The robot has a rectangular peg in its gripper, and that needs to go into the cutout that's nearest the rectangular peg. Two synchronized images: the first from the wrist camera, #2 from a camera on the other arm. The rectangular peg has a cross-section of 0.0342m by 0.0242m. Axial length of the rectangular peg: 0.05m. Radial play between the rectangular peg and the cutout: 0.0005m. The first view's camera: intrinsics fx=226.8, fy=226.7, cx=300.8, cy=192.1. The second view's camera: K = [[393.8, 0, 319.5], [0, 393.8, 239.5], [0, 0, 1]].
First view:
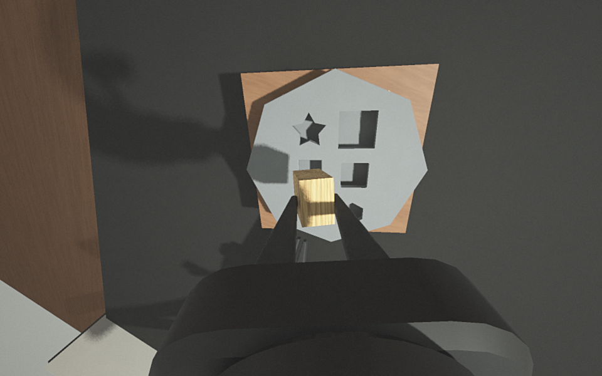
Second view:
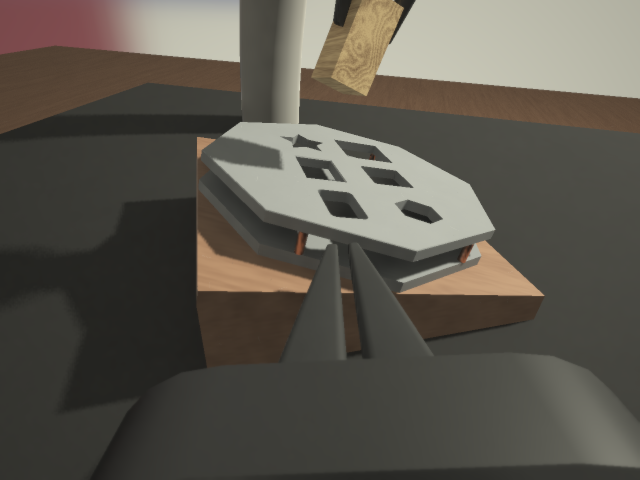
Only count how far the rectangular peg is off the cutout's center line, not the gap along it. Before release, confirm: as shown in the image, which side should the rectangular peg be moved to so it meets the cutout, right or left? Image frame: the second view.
Right
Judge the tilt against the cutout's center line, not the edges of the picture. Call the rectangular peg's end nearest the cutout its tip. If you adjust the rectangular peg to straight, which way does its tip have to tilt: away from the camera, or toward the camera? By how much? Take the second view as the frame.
Away from the camera, 16 degrees
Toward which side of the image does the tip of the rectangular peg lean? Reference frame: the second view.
Left
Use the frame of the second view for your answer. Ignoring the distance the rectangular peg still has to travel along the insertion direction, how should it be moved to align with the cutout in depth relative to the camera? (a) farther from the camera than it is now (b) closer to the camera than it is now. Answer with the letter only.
b
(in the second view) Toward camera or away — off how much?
7.3 mm away from the camera.
